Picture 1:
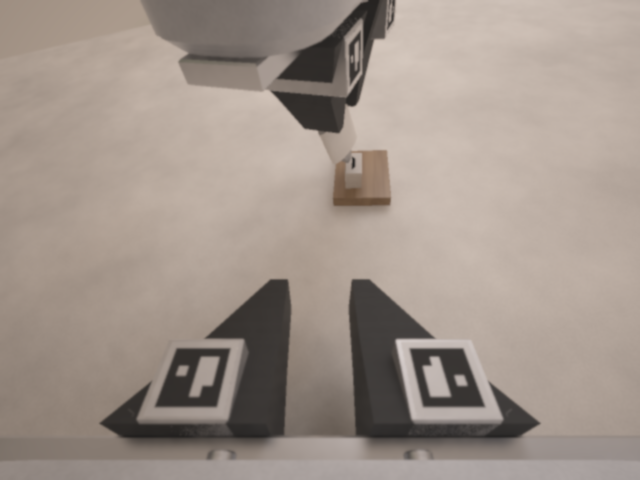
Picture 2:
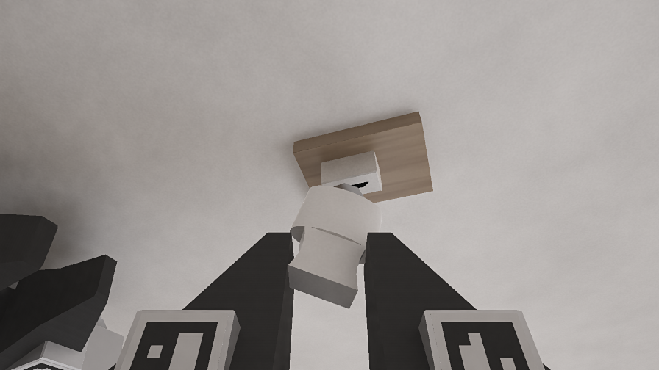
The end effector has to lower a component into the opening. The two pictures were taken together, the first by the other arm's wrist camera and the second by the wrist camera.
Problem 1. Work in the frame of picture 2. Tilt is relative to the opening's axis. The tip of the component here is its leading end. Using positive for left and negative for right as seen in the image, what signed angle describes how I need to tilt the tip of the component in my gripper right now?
11°

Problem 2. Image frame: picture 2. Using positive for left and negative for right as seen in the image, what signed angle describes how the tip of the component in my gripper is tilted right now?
-11°

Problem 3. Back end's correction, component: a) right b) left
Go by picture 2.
a

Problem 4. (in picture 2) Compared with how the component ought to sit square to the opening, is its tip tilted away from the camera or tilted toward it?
Away from the camera

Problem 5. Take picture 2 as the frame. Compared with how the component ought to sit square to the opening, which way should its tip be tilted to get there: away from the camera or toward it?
Toward it

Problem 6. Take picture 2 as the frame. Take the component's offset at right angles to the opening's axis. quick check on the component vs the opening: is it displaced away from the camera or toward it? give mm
toward the camera, 2.2 mm

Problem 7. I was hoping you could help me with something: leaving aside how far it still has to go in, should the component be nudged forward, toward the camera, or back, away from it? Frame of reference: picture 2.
back

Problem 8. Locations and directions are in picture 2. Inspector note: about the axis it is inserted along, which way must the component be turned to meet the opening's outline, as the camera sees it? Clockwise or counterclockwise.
counterclockwise

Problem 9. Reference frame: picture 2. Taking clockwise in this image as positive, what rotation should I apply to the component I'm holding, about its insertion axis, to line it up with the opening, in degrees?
-31°
